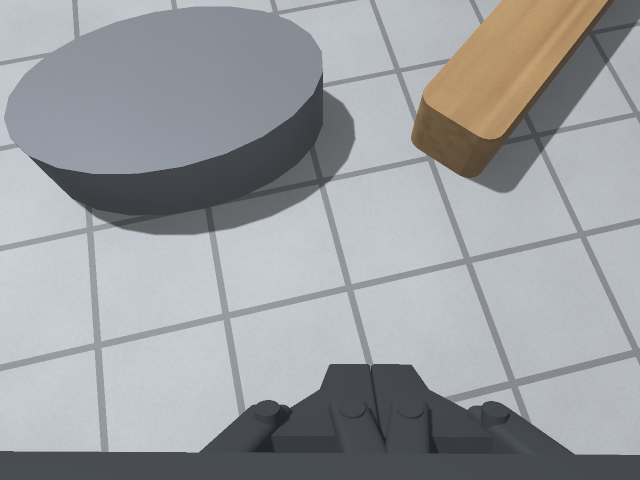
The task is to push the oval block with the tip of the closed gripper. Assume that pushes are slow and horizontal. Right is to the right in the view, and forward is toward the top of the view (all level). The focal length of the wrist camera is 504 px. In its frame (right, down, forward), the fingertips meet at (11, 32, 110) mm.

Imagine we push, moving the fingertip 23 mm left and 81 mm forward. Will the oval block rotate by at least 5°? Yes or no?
Yes

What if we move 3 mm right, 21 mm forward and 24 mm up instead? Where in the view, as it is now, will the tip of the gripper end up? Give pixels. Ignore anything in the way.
(390, 253)

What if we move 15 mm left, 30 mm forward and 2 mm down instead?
(305, 256)

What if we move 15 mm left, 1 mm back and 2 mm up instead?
(300, 387)

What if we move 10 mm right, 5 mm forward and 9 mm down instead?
(407, 367)

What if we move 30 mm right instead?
(509, 384)

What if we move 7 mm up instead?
(372, 380)
